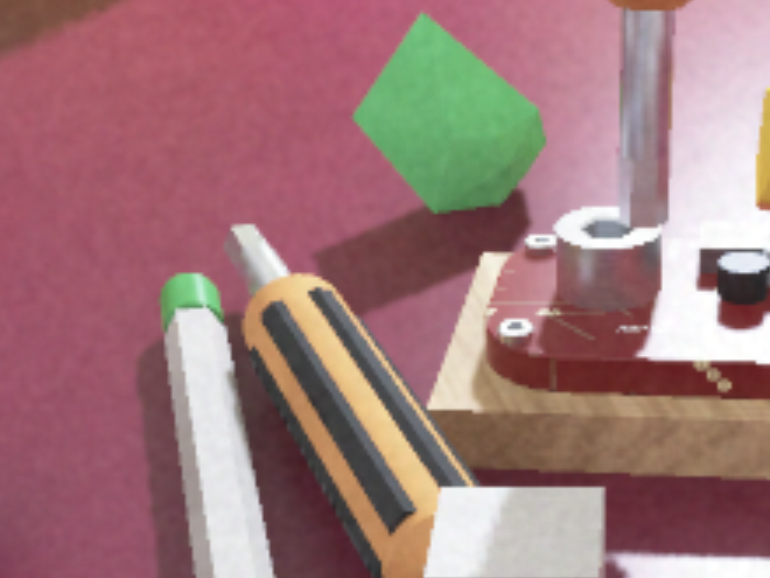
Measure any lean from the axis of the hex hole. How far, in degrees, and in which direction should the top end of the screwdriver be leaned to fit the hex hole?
2° to the left
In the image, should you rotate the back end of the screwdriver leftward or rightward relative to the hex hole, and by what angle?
Leftward, 2°
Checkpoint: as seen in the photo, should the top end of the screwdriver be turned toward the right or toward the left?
left
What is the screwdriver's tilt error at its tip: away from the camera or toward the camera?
The tip is off by 6° toward the camera.
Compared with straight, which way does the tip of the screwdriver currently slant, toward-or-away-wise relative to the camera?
Toward the camera
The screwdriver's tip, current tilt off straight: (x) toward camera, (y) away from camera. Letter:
x
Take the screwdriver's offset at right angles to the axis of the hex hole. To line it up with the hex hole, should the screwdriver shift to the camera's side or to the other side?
the other side
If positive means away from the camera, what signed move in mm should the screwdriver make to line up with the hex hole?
+4.9 mm
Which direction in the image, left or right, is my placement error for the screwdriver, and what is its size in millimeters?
Right, 4.9 mm
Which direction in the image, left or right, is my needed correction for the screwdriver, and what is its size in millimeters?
Left, 4.9 mm
